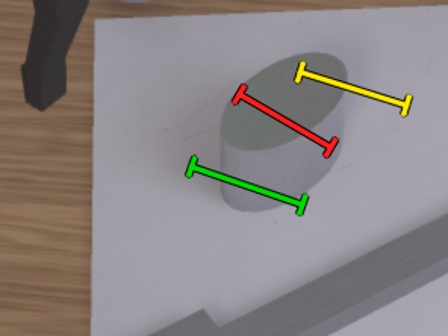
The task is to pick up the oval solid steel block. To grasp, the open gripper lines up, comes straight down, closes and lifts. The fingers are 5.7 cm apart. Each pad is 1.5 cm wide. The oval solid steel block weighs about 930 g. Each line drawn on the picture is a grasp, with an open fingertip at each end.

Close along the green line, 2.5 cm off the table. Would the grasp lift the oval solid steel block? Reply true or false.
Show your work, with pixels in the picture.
Open fingertips: [191, 166] and [302, 204]
Way in: clear.
The fingers overlap it by 1.7 cm from their tips.
They only catch its edge, so the first finger pushes it aside.
Answer: false
